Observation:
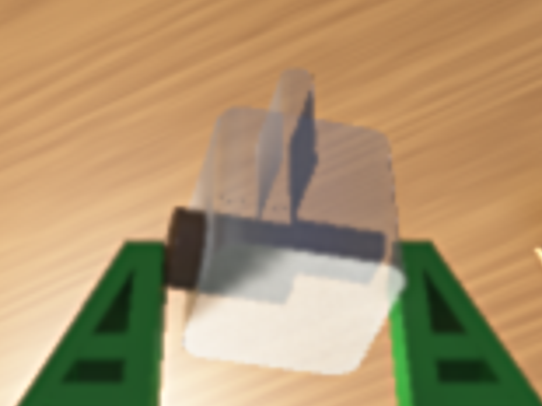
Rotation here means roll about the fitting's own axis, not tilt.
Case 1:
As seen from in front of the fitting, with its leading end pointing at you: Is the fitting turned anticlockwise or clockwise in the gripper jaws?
Anticlockwise
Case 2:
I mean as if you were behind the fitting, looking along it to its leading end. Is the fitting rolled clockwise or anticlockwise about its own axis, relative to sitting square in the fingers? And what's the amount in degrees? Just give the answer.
14° clockwise
